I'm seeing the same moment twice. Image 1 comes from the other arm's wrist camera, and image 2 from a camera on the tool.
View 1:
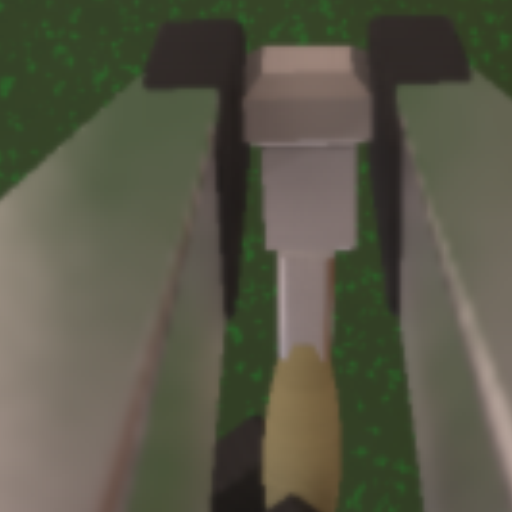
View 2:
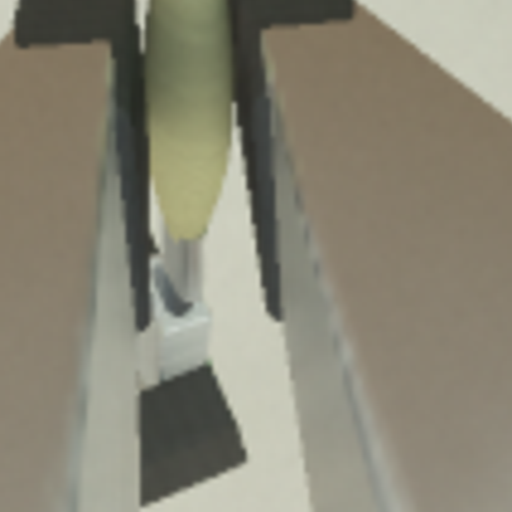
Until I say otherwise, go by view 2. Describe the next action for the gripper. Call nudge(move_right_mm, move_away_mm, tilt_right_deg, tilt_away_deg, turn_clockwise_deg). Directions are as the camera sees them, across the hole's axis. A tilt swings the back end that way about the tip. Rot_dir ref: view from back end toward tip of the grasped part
nudge(-1.1, 0.0, 2, 3, 5)
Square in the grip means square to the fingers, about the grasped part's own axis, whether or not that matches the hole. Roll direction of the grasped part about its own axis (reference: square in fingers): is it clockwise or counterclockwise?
Counterclockwise
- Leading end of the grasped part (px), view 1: x=306, y=251
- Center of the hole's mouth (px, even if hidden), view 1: x=310, y=235
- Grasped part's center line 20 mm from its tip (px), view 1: x=304, y=371
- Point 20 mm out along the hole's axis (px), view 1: x=313, y=353
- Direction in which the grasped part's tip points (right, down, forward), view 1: [0.02, -0.91, -0.42]
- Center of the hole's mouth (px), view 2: x=172, y=289
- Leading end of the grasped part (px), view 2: x=182, y=277
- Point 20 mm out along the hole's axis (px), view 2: x=180, y=205
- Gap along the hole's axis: 3.3 mm
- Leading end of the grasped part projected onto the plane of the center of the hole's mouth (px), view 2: x=181, y=290
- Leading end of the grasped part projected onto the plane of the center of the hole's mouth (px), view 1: x=306, y=230
